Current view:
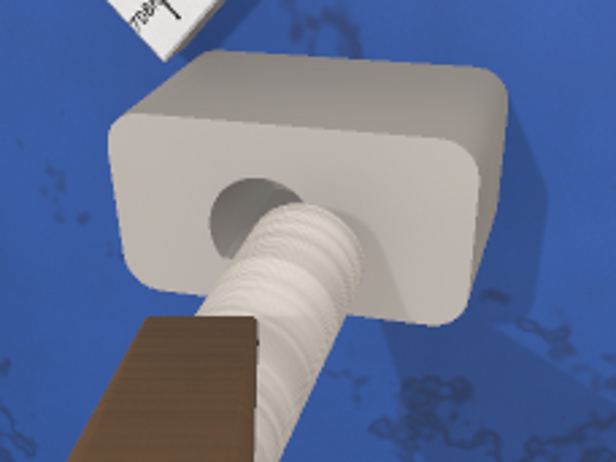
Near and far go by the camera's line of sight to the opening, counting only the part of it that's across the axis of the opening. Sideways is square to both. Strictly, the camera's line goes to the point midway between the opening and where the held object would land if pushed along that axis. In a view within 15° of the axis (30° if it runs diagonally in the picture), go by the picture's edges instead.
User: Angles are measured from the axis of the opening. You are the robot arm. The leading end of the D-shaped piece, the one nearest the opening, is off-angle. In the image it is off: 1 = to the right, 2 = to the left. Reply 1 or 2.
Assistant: 2
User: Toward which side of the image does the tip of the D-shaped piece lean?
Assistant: Left
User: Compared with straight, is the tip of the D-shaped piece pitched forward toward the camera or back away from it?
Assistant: The tip is pitched forward toward the camera.
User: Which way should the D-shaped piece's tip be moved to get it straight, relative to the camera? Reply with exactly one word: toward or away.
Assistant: away
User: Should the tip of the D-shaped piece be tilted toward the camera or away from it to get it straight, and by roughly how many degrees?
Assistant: Away from the camera, 3°
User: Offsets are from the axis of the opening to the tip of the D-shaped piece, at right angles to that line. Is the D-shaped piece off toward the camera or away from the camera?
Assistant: toward the camera
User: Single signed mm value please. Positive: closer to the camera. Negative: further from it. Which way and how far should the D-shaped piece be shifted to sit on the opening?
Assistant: -6.2
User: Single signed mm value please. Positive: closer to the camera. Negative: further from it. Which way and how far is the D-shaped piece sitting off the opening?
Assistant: 6.2
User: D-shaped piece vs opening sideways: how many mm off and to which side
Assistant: 9.1 mm, right
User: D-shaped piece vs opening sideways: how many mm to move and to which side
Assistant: 9.1 mm, left
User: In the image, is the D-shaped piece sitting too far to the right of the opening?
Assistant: Yes
